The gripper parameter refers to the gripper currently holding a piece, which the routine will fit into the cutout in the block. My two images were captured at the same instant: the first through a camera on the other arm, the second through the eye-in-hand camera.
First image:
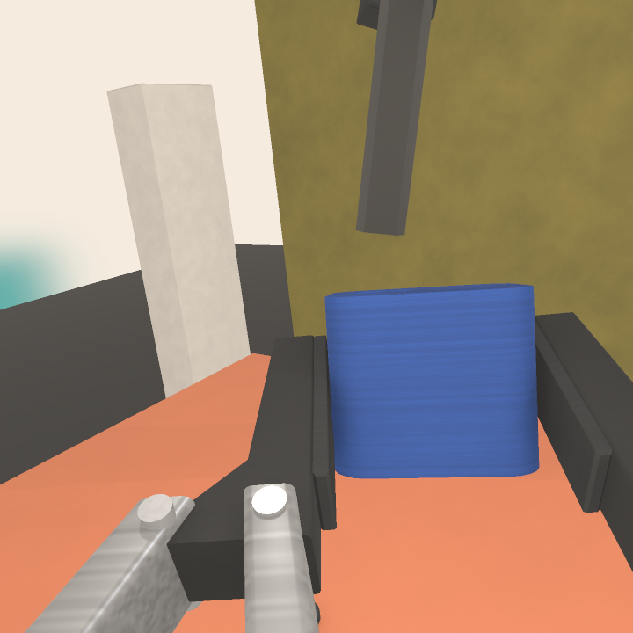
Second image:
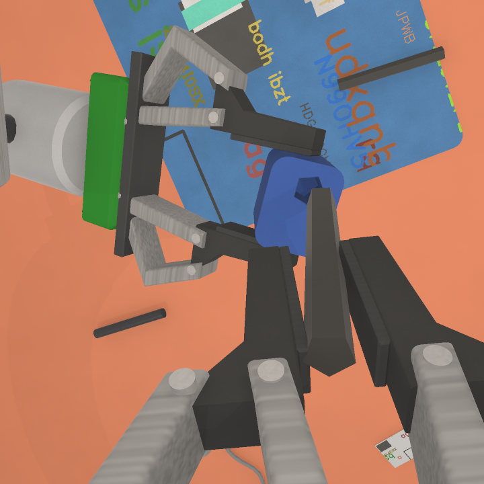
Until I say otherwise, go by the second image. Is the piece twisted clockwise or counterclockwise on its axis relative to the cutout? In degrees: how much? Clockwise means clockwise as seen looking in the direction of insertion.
0°

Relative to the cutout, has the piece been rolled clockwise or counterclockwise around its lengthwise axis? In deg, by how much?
0°

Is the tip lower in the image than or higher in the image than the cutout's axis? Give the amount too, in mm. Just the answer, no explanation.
Lower, 0.5 mm

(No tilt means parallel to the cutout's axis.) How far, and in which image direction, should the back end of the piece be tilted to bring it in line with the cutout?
8° to the right

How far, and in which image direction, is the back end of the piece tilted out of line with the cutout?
8° to the left

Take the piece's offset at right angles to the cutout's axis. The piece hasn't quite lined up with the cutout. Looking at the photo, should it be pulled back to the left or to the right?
It should be pulled back to the left.

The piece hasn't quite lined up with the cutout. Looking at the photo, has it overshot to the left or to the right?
It has overshot to the right.

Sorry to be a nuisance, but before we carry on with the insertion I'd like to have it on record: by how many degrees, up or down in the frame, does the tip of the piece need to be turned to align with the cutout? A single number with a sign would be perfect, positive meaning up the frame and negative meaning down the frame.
-8°

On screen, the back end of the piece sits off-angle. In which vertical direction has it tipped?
Down
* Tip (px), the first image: [379, 233]
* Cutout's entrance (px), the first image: [383, 291]
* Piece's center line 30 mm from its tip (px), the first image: [398, 70]
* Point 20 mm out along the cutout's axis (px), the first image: [377, 186]
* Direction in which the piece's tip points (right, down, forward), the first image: [-0.09, 0.98, 0.19]
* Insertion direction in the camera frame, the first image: [0.06, 1.00, 0.07]
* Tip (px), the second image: [321, 199]
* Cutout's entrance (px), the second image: [309, 190]
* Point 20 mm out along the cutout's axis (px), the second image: [318, 204]
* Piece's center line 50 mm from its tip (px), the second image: [324, 274]
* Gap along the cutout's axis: 11.4 mm
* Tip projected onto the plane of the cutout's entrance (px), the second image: [316, 192]
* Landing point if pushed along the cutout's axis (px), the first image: [382, 291]

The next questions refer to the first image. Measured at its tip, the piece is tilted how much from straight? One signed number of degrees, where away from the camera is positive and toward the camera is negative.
+6°

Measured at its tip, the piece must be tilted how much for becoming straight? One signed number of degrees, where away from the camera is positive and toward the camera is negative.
-6°
